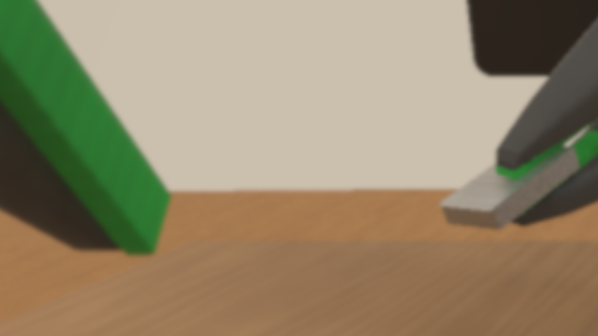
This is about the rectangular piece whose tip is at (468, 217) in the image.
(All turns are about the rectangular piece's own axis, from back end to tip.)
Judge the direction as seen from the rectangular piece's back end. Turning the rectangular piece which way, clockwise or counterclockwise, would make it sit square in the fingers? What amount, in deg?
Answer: 13 deg counterclockwise

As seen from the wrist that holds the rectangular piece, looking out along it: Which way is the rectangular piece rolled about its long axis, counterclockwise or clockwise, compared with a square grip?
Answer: Clockwise

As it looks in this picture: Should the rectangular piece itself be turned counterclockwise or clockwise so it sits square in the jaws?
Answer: Clockwise

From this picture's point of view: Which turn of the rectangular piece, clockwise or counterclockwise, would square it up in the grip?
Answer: Clockwise
